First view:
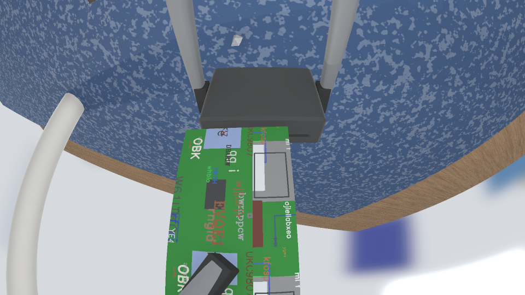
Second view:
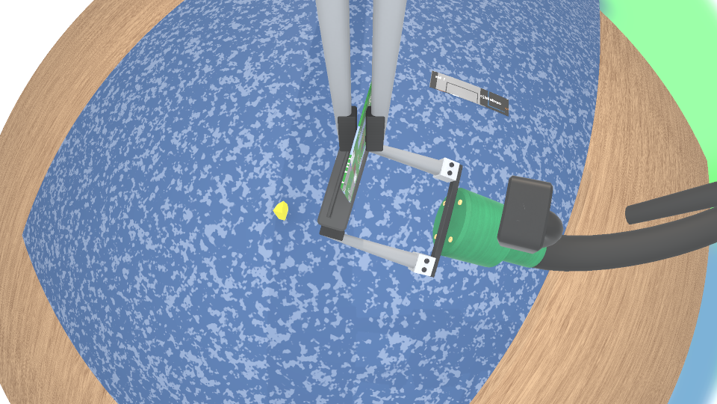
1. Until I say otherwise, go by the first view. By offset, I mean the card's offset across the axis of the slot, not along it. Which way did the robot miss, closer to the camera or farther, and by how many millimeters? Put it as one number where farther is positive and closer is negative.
-10 mm

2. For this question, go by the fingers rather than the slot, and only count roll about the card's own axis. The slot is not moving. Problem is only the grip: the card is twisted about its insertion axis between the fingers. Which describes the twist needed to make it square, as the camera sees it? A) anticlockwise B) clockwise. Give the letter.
A

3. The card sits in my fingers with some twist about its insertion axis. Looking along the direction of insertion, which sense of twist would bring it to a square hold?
Counterclockwise

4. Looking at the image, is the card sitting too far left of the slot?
Yes

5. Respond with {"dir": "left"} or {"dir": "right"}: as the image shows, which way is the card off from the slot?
{"dir": "left"}

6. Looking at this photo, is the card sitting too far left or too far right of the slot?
It's sitting too far left.

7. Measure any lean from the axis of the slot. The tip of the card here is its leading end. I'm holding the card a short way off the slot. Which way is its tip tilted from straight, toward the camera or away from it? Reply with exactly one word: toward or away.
toward
